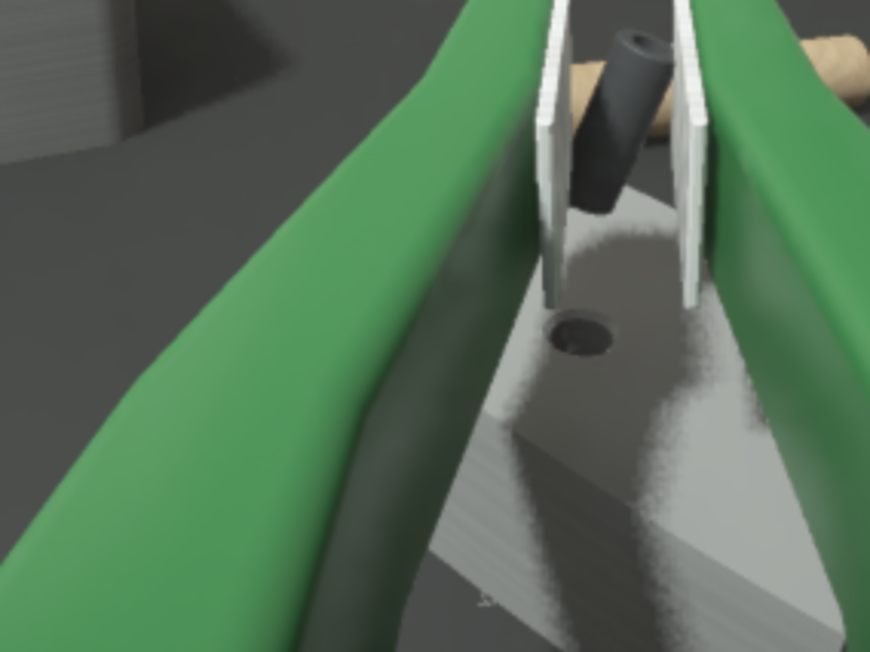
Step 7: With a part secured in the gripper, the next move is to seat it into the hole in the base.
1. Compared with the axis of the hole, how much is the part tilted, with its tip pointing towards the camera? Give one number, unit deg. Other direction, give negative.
3
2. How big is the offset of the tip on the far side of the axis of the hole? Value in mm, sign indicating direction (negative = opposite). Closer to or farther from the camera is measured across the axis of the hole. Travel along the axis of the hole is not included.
0.5
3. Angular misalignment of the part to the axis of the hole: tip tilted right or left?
Left
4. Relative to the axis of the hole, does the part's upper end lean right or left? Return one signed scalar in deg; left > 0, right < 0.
-17
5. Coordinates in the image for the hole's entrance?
[582, 332]
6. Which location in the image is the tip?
[583, 196]
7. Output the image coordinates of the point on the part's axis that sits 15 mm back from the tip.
[631, 86]
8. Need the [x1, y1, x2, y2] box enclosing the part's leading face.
[553, 178, 614, 215]
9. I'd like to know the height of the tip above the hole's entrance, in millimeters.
19.5
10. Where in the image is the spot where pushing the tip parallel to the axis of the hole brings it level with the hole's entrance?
[572, 328]
